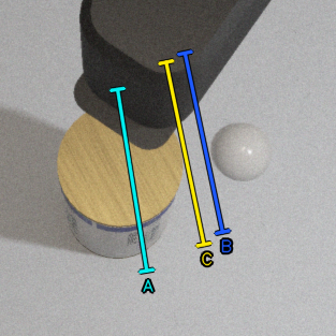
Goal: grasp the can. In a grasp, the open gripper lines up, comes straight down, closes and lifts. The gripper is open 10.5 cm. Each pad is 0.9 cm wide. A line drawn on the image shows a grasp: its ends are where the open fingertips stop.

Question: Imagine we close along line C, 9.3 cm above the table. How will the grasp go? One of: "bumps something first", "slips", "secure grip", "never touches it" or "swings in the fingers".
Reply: slips
